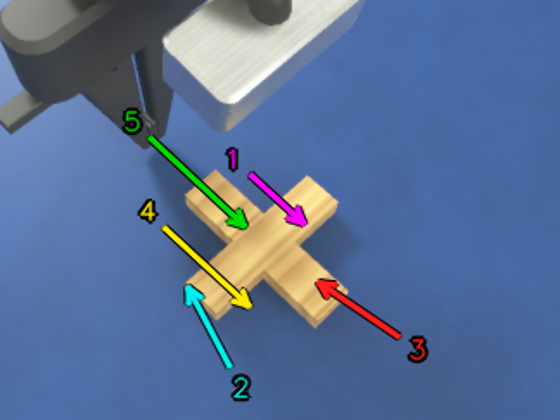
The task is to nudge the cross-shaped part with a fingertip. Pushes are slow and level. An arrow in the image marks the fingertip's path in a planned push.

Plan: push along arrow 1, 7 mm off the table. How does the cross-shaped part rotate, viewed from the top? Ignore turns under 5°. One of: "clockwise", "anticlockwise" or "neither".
clockwise
